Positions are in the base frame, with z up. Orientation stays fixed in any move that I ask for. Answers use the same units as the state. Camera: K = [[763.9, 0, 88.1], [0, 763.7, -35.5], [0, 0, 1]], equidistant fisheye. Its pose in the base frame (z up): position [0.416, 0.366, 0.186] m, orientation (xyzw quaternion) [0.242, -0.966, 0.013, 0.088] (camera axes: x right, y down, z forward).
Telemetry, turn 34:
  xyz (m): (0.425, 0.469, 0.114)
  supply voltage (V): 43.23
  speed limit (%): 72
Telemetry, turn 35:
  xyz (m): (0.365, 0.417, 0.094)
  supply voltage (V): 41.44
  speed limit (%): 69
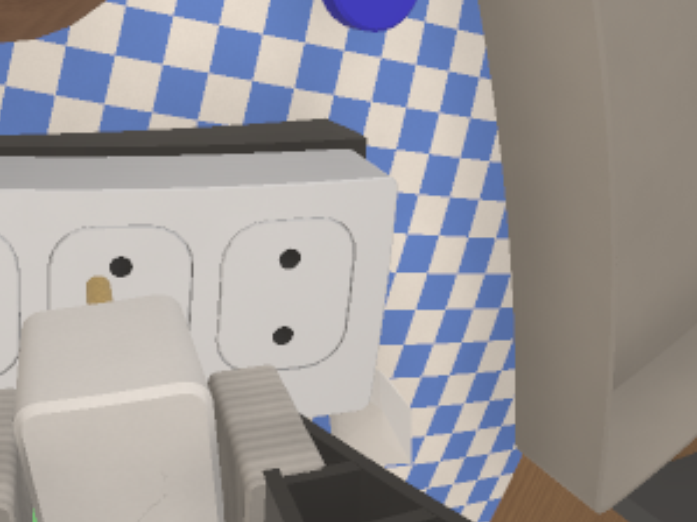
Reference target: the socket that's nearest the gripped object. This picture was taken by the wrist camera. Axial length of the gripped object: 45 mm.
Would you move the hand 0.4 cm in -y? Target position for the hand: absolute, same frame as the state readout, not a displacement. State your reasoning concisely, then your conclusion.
Now at (0.365, 0.417, 0.094)
Move by (0.000, -0.004, 0.000)
x: 0.365 + 0.000 = 0.365
y: 0.417 - 0.004 = 0.413
z: 0.094 + 0.000 = 0.094
=> (0.365, 0.413, 0.094)
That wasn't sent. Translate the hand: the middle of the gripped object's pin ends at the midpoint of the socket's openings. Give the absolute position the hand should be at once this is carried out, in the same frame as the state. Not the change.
(0.355, 0.419, 0.071)
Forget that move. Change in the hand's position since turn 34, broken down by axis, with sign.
(-0.060, -0.052, -0.020)
